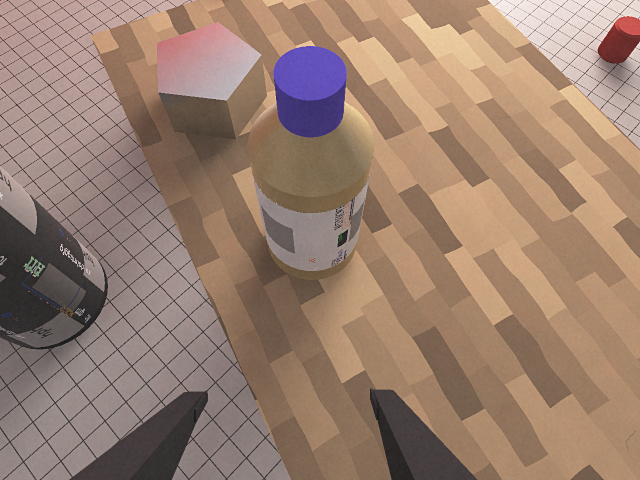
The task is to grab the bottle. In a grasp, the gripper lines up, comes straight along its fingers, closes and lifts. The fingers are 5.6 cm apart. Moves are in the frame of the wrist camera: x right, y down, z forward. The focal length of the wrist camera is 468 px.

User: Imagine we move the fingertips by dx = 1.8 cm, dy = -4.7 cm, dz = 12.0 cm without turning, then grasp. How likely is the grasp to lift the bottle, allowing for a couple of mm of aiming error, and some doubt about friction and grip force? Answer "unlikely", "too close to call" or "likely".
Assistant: unlikely

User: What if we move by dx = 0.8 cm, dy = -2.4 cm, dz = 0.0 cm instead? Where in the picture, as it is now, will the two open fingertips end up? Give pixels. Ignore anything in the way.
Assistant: (231, 325) and (393, 324)
